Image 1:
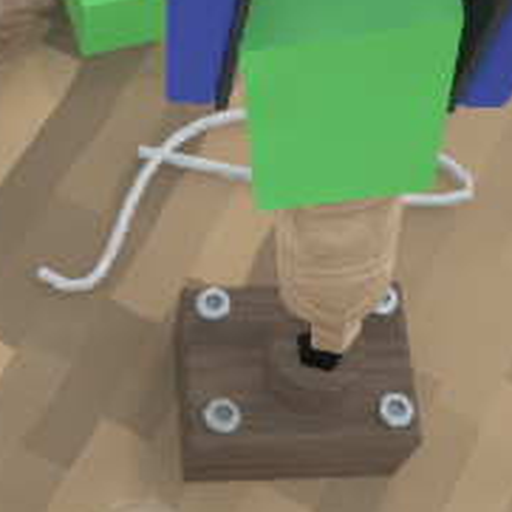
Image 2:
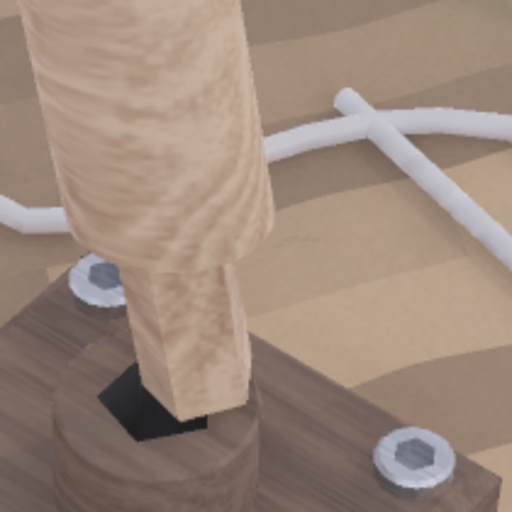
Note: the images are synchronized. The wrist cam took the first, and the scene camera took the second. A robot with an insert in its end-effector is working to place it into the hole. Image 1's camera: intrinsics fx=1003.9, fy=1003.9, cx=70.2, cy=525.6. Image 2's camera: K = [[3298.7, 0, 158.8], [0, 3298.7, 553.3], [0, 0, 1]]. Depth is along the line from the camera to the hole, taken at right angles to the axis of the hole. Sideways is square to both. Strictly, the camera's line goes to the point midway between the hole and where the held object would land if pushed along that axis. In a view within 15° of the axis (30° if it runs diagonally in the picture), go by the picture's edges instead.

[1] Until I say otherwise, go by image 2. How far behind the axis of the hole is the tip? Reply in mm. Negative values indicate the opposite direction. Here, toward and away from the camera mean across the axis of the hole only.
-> +0.8
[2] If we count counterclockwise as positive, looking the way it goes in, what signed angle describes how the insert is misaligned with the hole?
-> -3°
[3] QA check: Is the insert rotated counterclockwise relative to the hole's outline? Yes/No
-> No
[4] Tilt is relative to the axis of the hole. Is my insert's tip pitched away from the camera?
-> No.
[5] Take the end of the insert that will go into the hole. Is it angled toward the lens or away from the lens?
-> Toward the lens
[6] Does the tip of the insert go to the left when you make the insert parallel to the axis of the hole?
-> yes
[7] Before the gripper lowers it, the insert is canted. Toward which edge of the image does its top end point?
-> Left
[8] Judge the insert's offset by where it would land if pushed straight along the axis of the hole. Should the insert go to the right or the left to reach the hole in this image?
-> The left
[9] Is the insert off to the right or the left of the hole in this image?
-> The right
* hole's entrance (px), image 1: (320, 349)
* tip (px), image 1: (333, 332)
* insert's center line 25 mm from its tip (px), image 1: (335, 260)
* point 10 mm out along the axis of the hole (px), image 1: (334, 322)
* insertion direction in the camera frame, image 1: [0.00, 0.29, 0.96]
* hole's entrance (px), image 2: (157, 399)
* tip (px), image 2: (202, 385)
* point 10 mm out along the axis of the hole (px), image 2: (161, 312)
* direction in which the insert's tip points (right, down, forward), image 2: [0.16, 0.74, 0.66]
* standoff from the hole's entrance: 1.0 mm
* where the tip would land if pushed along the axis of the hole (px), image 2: (201, 394)
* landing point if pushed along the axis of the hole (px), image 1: (331, 335)
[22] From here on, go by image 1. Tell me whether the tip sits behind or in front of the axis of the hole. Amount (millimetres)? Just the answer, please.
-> behind, 3.5 mm
